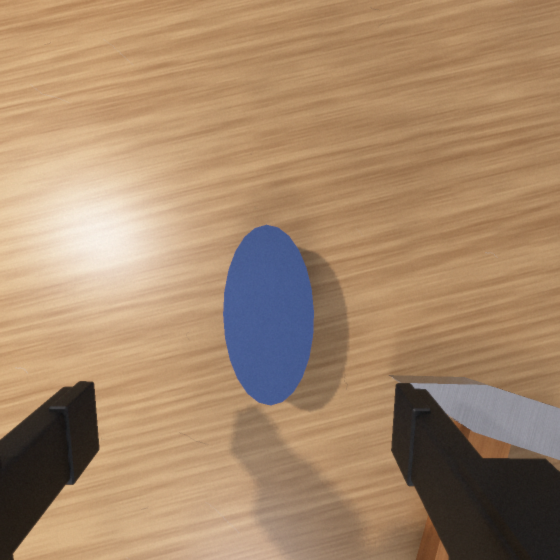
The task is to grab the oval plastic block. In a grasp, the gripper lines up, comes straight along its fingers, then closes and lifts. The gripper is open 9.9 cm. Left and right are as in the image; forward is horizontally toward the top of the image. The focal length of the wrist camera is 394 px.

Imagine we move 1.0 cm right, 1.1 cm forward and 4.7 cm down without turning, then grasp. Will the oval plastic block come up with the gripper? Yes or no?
No

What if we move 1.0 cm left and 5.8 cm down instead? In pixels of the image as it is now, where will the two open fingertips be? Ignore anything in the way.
(130, 384) and (336, 385)

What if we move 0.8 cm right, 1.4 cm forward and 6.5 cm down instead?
(172, 354) and (369, 355)

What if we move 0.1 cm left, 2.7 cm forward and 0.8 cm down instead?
(106, 333) and (380, 334)

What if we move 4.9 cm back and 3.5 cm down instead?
(131, 516) and (370, 516)

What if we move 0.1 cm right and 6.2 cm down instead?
(155, 382) and (357, 384)

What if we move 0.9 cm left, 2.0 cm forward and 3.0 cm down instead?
(109, 347) and (348, 349)

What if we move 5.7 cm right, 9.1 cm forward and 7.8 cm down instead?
(272, 209) and (450, 211)
